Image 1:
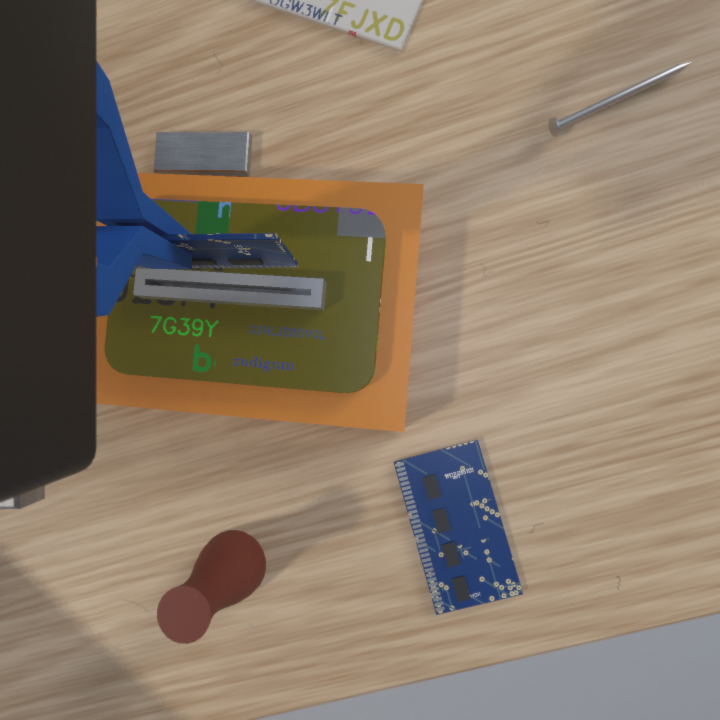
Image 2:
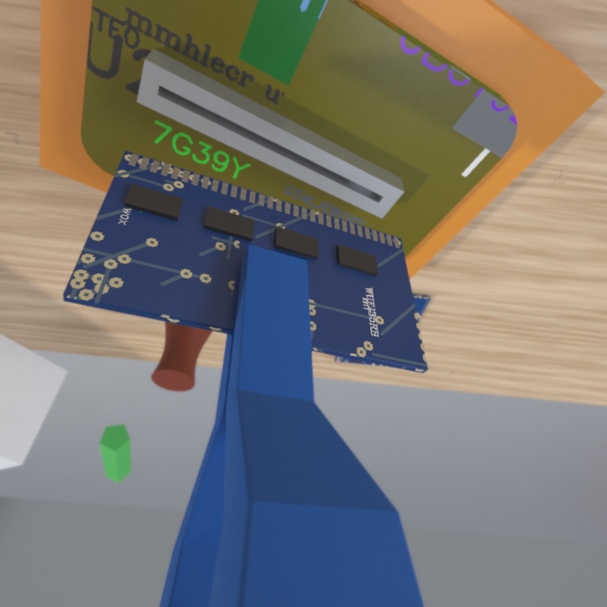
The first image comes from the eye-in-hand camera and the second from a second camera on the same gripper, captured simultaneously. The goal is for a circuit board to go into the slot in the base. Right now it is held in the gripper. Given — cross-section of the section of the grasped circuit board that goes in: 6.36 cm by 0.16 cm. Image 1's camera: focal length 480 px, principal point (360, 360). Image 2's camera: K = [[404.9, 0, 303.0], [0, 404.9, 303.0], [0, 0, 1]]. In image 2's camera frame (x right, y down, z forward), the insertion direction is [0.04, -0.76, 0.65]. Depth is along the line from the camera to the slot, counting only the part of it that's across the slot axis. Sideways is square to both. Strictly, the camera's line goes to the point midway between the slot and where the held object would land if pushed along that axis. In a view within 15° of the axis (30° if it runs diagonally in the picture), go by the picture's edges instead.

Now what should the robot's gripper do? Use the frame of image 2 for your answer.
Tilt the circuit board's tail end 4° left and 4° closer to the camera, pivoting on its leading end. Turn it 5° clockwise, as seen from its tail end. Shift the circuit board 1.1 mm left and 1.6 mm farther from the camera. Then push it straight in.
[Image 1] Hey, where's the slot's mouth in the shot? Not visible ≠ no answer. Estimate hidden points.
(226, 287)
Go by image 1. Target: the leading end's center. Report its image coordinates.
(199, 265)
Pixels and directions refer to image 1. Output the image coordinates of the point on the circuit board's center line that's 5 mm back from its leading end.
(194, 262)
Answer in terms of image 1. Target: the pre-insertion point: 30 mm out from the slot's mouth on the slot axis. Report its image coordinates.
(190, 267)
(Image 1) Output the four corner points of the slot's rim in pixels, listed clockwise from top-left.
(146, 278), (310, 289), (309, 295), (145, 285)
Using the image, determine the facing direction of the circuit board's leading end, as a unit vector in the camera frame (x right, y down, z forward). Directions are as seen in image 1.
[0.02, 0.00, 1.00]
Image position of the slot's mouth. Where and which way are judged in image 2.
(280, 150)
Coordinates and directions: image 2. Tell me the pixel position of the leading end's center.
(277, 201)
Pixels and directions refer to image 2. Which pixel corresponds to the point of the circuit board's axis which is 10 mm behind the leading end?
(275, 232)
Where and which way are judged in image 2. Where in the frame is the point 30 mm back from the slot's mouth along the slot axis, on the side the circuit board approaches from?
(269, 221)
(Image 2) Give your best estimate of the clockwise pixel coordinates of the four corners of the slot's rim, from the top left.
(160, 86), (382, 196), (377, 202), (158, 95)
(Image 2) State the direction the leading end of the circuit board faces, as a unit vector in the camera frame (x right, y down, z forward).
[-0.01, -0.81, 0.59]
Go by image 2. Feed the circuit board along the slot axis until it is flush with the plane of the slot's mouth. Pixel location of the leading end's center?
(285, 145)
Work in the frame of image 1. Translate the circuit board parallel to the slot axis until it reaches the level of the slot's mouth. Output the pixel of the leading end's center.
(228, 282)
